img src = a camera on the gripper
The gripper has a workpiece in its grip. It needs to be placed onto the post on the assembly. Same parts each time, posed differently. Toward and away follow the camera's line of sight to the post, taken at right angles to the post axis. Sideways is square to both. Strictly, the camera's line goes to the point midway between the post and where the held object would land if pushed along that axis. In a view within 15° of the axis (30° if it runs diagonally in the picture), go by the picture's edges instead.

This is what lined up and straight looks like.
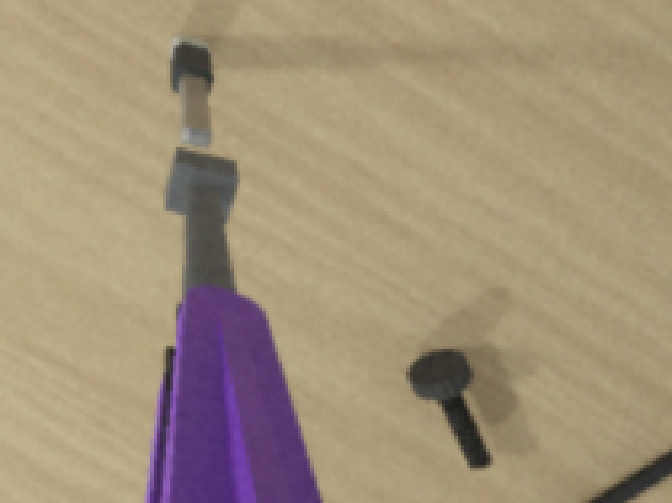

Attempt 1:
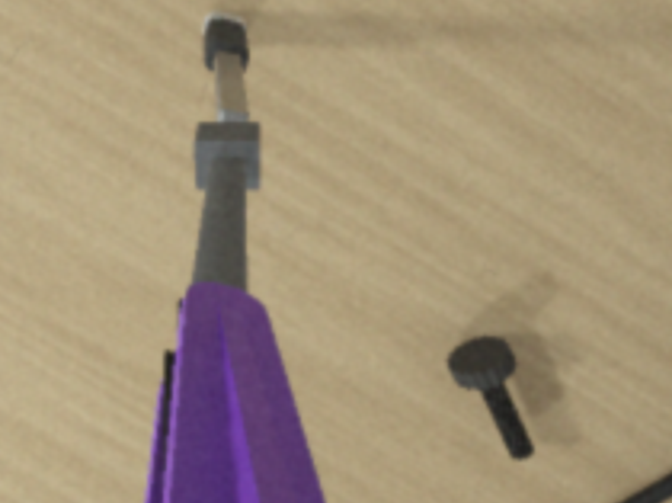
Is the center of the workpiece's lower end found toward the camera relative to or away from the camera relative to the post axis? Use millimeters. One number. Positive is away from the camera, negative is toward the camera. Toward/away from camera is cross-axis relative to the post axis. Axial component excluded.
-0.3
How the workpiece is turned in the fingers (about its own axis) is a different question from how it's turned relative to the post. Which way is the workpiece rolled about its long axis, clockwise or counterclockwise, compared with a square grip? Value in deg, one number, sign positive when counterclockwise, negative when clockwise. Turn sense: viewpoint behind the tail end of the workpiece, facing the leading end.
16
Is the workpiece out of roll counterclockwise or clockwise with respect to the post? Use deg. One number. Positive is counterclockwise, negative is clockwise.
16
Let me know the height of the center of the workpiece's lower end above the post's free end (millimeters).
15.4 mm

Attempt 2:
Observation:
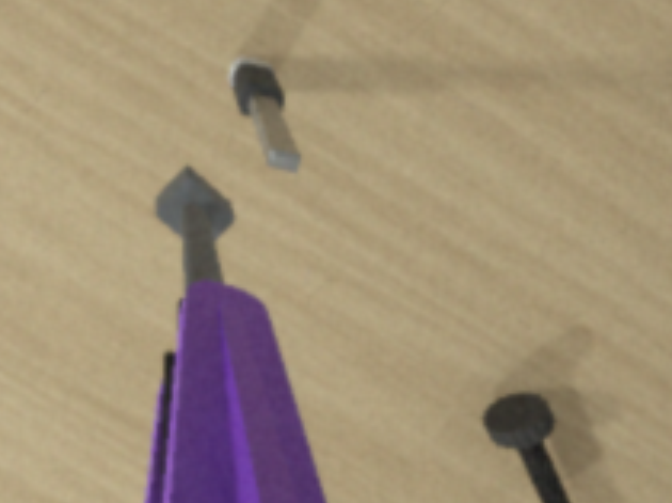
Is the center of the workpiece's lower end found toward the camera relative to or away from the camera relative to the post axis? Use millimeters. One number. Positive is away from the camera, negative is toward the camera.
2.5
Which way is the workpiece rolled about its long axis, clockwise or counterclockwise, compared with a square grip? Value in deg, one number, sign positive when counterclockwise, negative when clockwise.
-28
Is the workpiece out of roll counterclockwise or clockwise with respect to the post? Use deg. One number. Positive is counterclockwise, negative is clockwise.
-28
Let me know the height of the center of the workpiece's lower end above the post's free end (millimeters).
4.9 mm

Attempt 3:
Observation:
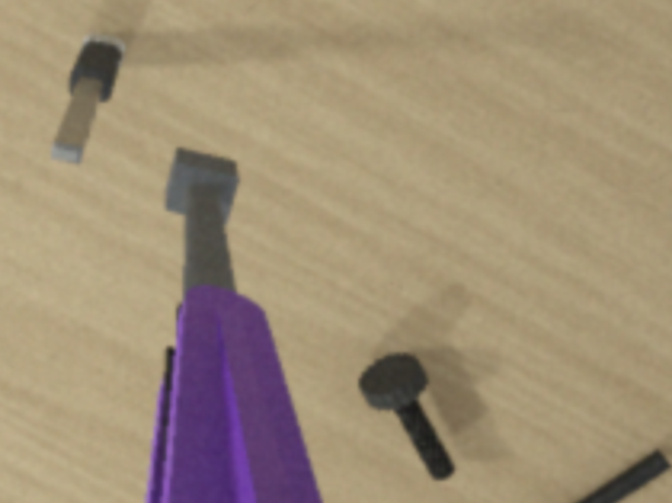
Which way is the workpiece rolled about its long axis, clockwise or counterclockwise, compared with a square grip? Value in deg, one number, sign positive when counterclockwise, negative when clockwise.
0
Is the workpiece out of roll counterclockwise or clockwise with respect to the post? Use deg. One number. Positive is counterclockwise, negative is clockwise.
-4
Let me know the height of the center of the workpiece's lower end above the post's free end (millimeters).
0.5 mm

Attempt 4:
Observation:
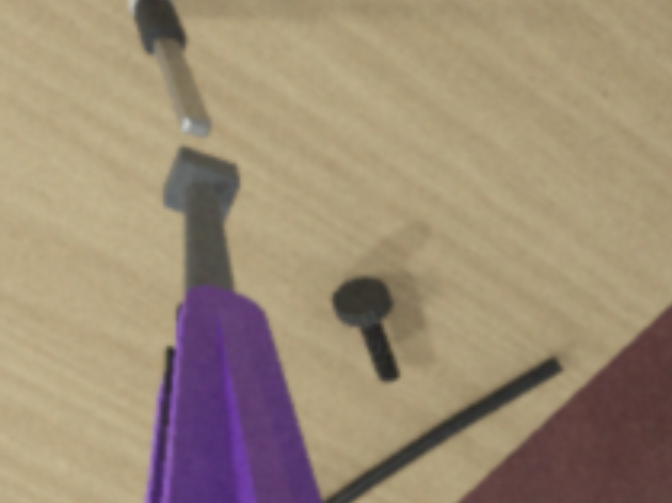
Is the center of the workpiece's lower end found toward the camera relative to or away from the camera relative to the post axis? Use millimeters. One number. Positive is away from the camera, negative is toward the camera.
-1.9
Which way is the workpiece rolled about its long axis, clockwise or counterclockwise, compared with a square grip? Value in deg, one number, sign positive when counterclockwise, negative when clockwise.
-6
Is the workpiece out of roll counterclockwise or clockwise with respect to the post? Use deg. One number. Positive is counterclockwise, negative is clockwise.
-2
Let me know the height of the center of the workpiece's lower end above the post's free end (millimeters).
22.8 mm

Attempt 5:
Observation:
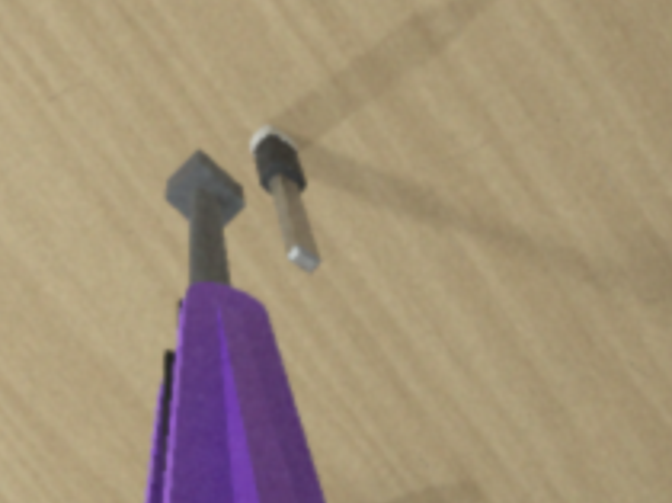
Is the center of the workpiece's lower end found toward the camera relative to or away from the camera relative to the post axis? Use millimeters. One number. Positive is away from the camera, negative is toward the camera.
-22.1
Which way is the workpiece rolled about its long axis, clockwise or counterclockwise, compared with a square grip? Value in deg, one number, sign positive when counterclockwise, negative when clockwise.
-29
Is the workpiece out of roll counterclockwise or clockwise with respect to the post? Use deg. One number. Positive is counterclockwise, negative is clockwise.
-8
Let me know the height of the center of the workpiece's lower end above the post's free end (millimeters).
4.6 mm

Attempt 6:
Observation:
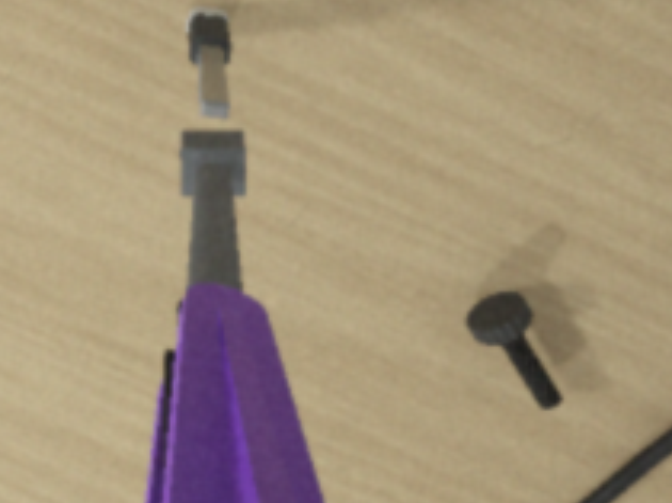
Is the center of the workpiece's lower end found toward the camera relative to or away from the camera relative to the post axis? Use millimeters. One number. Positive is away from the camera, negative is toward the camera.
0.9
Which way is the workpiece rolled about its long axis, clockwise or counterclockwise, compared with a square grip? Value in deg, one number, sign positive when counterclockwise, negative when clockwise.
15
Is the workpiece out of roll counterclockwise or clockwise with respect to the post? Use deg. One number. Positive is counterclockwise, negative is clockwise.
8
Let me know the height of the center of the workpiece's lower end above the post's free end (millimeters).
24.6 mm

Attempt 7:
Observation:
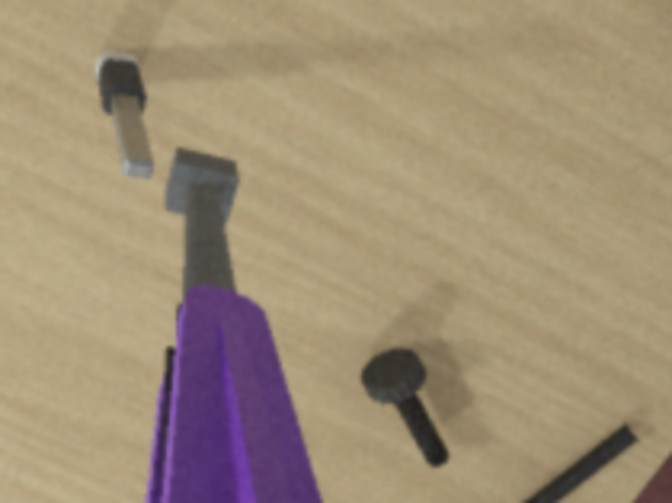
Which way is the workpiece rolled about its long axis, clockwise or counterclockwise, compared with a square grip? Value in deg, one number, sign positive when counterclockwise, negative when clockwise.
0
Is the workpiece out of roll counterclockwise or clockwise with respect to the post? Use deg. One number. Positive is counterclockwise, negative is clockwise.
-3
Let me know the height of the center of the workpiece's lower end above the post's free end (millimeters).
9.0 mm
